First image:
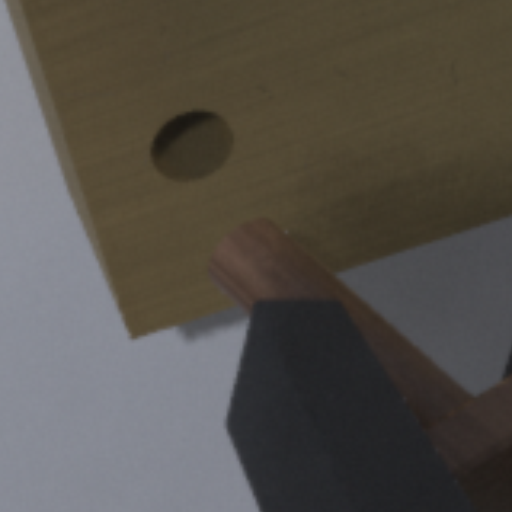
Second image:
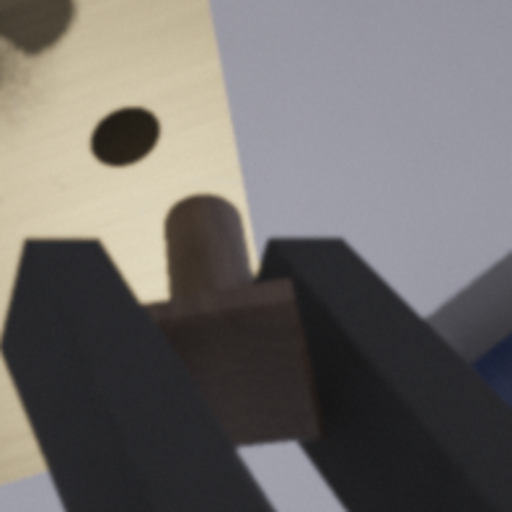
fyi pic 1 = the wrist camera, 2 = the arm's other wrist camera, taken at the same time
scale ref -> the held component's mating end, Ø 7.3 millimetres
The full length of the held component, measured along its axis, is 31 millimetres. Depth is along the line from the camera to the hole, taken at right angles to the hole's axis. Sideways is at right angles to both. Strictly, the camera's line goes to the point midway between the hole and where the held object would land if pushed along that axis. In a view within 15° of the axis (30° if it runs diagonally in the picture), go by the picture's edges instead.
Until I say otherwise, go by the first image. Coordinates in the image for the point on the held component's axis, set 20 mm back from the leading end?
(406, 401)
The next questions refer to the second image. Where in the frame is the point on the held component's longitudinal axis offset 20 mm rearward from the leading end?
(215, 322)
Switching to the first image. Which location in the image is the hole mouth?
(191, 146)
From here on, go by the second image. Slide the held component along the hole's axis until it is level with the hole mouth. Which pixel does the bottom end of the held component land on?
(131, 136)
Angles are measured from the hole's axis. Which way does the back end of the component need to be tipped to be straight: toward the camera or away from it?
The back end needs to be tipped away from the camera.
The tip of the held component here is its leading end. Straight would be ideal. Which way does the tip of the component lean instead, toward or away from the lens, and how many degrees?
Away from the lens, 18°
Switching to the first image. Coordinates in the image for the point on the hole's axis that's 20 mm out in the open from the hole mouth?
(257, 261)
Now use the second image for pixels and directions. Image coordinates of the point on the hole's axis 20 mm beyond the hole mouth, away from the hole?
(202, 235)
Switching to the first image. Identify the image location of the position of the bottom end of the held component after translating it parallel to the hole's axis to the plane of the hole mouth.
(185, 147)
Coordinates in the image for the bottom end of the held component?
(244, 252)
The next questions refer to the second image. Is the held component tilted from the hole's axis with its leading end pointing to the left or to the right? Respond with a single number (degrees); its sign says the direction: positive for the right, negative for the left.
+12
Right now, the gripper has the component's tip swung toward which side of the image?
Right
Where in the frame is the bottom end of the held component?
(202, 226)
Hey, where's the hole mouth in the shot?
(125, 137)
